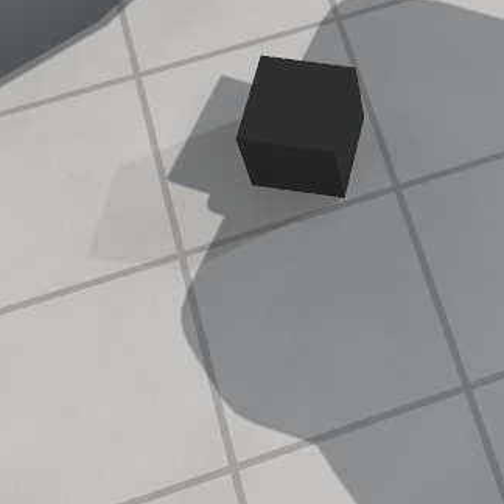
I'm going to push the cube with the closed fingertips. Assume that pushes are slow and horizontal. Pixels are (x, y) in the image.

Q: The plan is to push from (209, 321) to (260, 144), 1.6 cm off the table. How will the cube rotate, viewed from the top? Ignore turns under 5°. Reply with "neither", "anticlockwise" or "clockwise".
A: clockwise
